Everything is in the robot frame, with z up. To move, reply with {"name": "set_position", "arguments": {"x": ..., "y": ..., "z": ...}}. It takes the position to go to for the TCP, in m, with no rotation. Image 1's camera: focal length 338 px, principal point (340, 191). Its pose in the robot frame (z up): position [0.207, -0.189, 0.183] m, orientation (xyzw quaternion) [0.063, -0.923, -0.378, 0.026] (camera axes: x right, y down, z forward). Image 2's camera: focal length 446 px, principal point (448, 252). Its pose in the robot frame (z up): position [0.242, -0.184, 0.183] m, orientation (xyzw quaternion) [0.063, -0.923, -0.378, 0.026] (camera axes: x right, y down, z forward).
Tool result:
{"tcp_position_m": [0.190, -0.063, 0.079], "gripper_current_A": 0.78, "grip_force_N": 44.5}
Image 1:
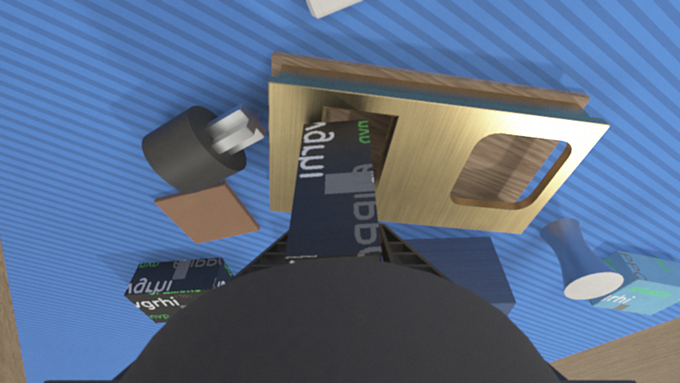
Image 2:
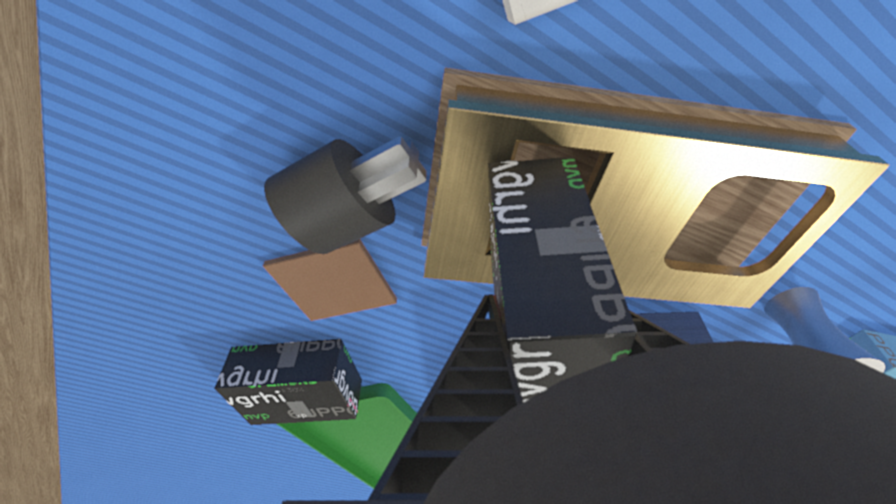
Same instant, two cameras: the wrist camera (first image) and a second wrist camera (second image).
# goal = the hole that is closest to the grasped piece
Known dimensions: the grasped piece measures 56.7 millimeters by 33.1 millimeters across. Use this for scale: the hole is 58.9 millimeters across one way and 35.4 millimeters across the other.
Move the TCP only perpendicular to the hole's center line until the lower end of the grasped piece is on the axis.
{"name": "set_position", "arguments": {"x": 0.184, "y": -0.066, "z": 0.079}}

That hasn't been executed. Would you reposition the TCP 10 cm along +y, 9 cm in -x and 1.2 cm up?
{"name": "set_position", "arguments": {"x": 0.100, "y": 0.037, "z": 0.091}}
